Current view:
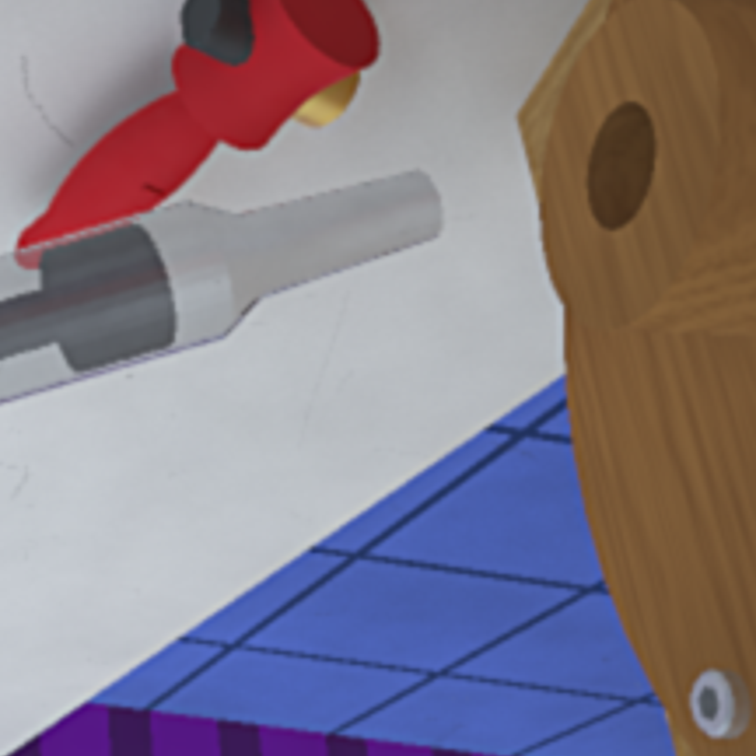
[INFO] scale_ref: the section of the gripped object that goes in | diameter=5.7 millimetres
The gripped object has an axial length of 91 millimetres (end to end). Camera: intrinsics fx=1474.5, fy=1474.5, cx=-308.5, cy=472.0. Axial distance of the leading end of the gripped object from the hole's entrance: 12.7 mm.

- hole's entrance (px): [619, 166]
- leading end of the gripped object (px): [423, 204]
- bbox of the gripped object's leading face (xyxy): [405, 170, 443, 239]
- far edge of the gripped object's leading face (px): [406, 204]
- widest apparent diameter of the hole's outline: 130 px
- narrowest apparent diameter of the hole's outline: 65 px
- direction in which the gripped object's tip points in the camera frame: [0.96, -0.28, -0.04]
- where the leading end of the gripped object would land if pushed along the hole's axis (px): [630, 209]
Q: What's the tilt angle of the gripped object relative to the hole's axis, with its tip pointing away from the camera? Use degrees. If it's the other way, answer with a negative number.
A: 6
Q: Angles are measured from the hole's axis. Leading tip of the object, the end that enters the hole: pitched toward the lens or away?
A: Away
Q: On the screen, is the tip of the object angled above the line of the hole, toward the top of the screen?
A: Yes
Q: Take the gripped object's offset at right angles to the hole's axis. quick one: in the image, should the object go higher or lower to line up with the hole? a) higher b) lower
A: a
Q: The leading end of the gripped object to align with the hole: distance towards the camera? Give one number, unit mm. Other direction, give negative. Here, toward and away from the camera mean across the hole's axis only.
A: -2.1
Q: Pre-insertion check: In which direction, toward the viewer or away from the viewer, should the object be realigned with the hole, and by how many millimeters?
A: Away from the viewer, 2.1 mm
